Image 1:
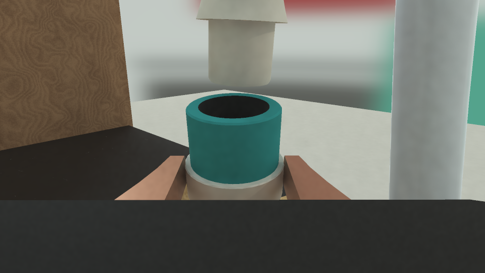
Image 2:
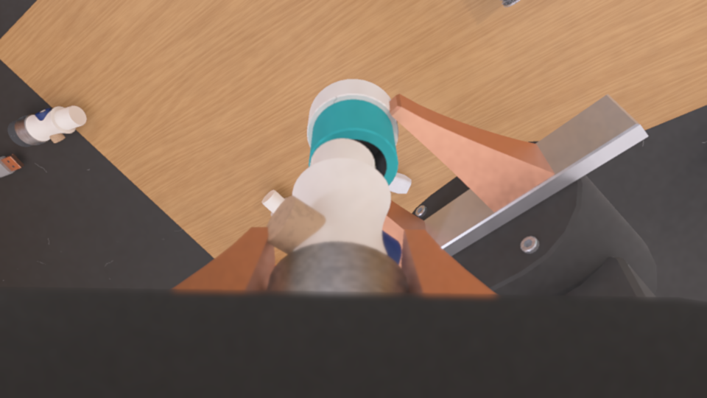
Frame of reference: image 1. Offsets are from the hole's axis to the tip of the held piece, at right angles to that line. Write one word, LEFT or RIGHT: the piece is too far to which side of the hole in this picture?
RIGHT
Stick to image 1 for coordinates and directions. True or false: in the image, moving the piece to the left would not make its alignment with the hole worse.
True
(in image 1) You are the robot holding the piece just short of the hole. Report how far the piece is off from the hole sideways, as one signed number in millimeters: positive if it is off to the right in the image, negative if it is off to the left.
+1.4 mm
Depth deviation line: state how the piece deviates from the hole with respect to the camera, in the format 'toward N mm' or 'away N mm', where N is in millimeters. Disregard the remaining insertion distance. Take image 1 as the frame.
away 4.8 mm
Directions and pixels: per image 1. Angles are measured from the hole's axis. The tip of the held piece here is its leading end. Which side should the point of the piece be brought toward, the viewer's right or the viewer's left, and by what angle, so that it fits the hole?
The viewer's right, 3°
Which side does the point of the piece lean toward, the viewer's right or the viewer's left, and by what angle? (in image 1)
The viewer's left, 3°
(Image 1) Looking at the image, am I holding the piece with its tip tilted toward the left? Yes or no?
Yes
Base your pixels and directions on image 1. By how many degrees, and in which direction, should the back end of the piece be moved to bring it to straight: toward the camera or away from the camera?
3°, toward the camera
